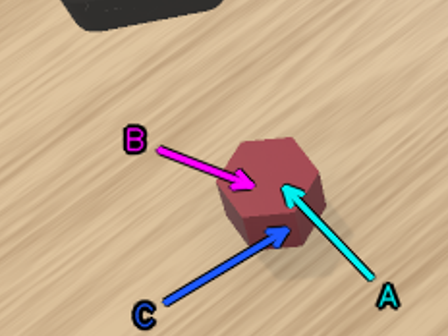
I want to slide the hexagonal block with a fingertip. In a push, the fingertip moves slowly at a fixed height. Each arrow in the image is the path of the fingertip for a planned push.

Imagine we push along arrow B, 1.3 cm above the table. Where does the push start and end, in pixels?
From (160, 150) to (250, 185)

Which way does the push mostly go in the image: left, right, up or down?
right

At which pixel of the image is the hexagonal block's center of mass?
(272, 194)

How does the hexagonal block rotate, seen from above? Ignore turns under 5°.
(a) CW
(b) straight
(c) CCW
b
